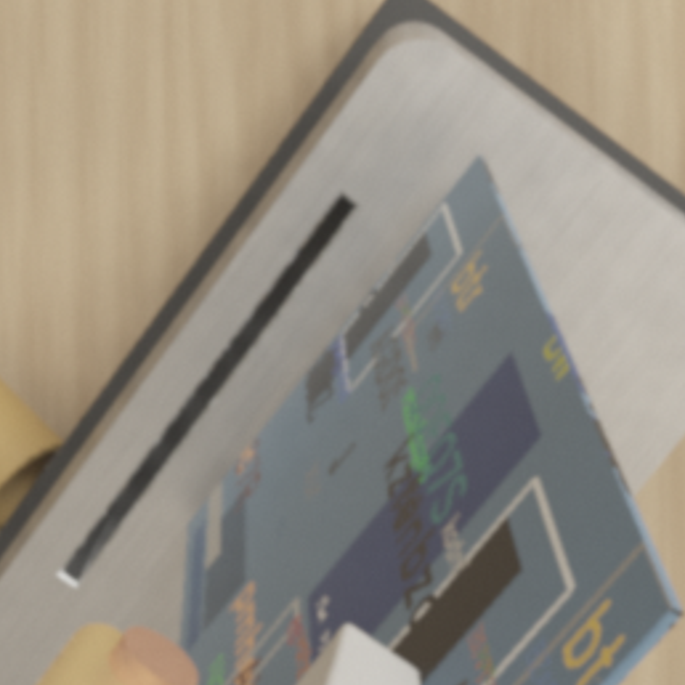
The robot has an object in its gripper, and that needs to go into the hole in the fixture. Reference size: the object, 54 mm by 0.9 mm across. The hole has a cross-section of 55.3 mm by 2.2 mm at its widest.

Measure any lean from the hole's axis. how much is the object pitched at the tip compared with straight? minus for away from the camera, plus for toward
+9°
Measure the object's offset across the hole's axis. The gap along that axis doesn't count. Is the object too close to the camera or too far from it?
Too close
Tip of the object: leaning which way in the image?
Left
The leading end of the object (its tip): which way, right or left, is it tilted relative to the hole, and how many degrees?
Left, 7°
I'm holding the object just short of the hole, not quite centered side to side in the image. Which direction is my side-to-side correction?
Leftward.
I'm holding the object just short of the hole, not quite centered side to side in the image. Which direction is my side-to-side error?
Rightward.
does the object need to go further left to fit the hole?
yes
